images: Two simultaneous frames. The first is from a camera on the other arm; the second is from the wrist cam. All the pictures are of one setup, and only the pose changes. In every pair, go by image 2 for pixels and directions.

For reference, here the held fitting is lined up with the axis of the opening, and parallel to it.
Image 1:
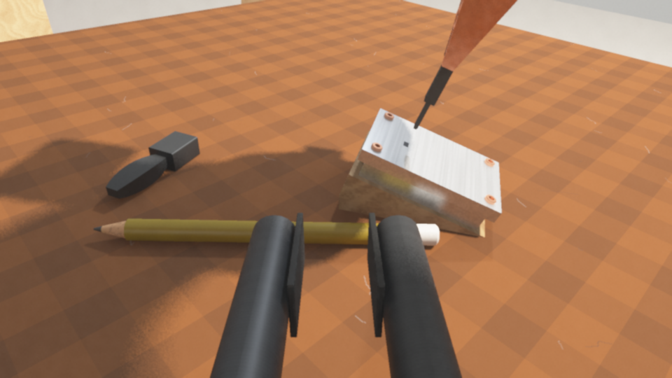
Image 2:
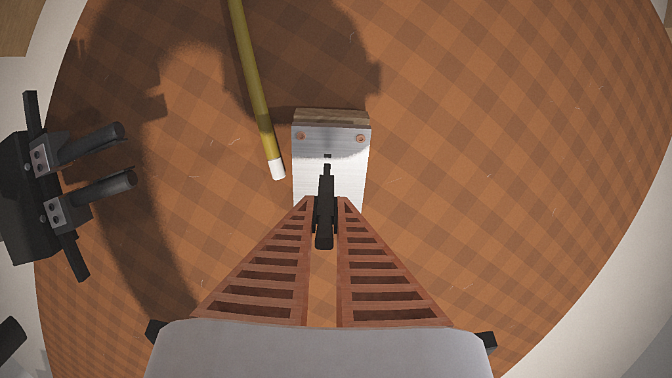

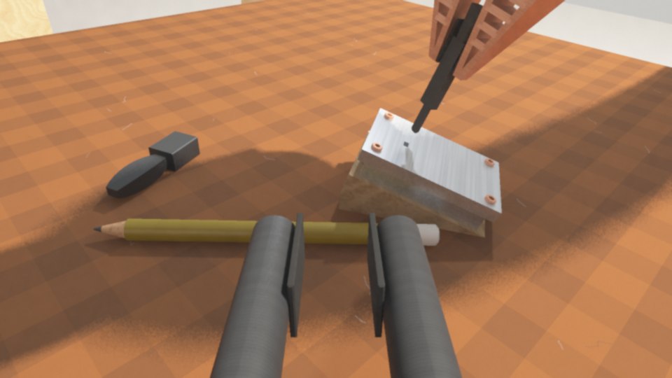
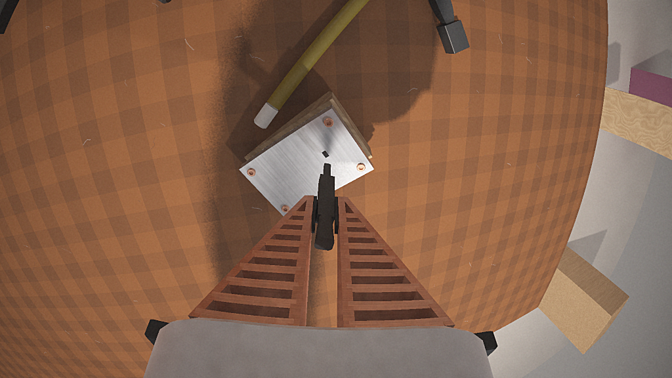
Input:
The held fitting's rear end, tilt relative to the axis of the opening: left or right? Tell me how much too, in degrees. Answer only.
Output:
0 deg
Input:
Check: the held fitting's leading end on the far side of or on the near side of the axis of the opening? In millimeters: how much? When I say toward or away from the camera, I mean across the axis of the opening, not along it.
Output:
2.9 mm to the far side
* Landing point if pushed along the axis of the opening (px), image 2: [327, 158]

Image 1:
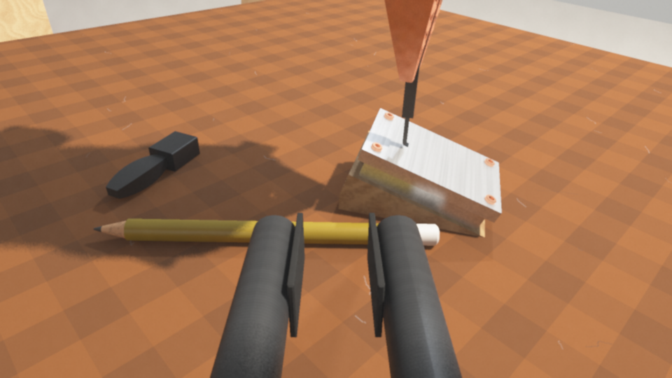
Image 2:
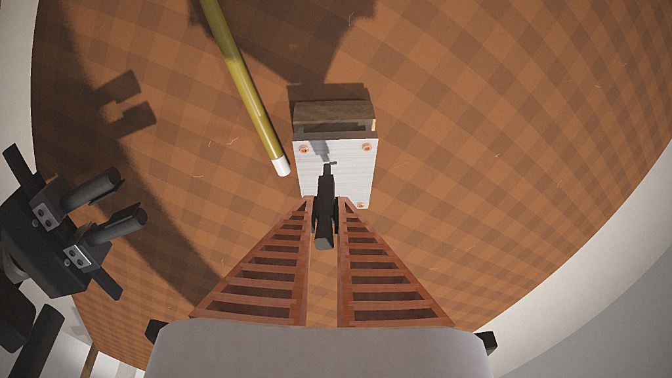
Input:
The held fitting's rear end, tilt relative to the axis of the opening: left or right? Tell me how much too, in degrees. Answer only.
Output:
2 deg left
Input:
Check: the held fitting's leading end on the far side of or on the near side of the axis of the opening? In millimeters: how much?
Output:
1.2 mm to the near side
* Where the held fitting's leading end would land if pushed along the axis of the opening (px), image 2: [327, 161]

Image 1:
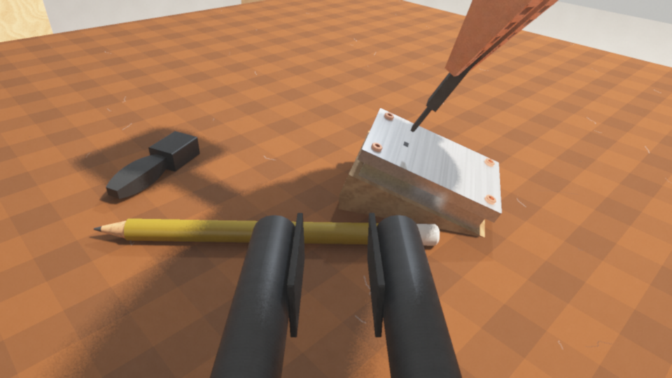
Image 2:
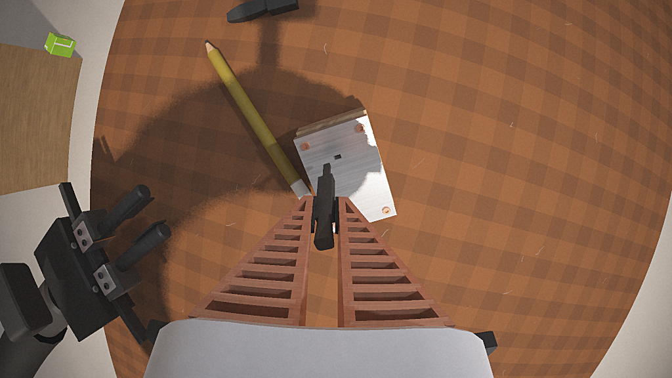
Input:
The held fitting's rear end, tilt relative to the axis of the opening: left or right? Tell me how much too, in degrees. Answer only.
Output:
2 deg right
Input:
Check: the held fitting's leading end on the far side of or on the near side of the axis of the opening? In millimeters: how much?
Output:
1.1 mm to the far side
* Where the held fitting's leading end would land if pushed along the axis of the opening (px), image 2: [328, 157]

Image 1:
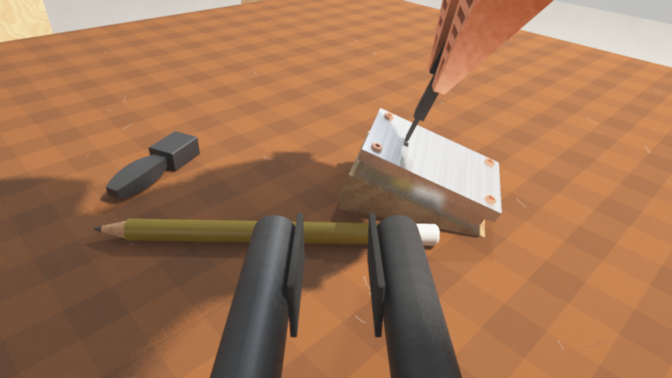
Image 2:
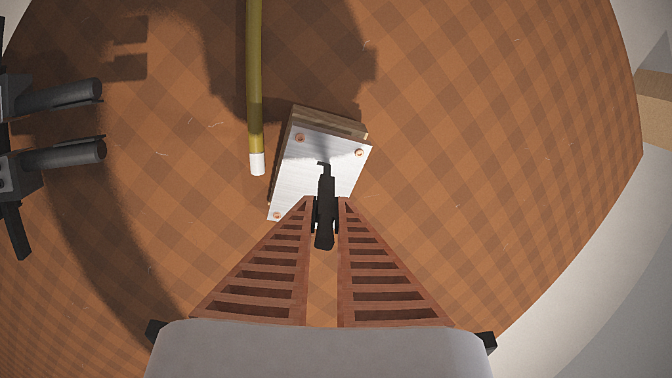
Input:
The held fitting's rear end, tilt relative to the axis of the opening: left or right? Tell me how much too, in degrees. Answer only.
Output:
5 deg left
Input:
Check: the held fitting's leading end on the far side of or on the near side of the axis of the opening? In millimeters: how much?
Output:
0.8 mm to the far side
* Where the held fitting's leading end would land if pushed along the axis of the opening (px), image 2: [327, 164]
